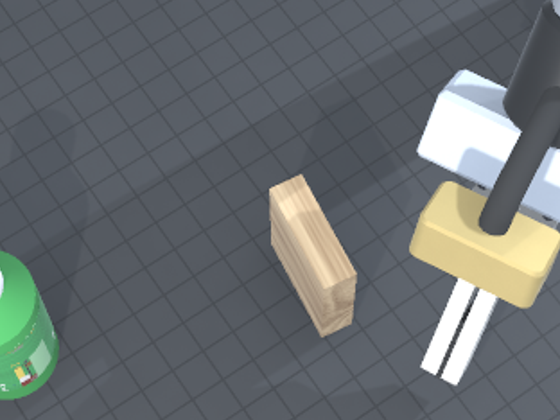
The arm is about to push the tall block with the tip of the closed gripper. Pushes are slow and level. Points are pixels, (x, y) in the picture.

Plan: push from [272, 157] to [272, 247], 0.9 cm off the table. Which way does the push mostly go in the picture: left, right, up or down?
down

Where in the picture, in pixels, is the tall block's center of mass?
[311, 258]

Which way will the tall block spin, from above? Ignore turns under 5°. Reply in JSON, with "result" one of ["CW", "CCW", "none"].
{"result": "CCW"}
